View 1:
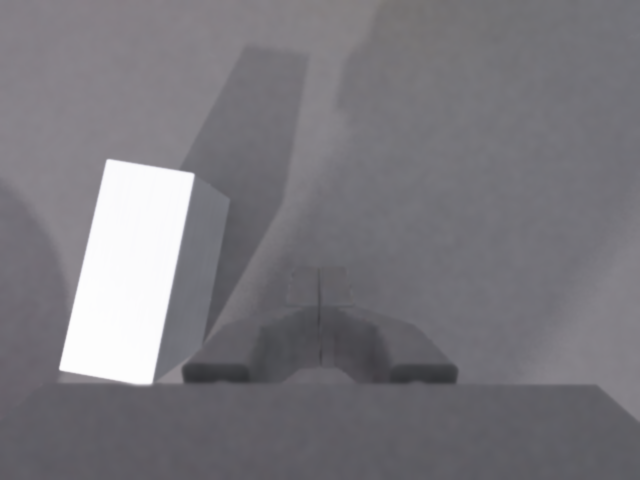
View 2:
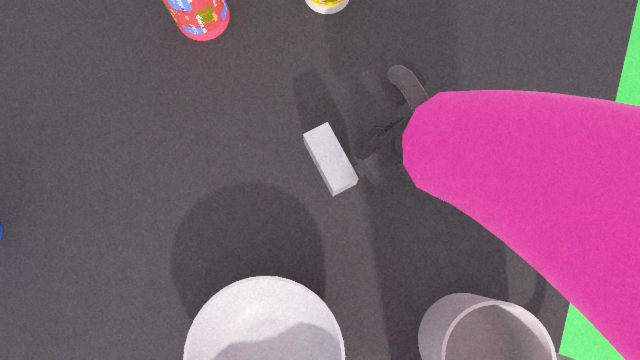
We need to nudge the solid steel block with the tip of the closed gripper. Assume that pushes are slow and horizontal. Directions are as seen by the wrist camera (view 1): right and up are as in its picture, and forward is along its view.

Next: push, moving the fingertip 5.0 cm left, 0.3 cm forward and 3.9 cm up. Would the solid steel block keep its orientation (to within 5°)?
No
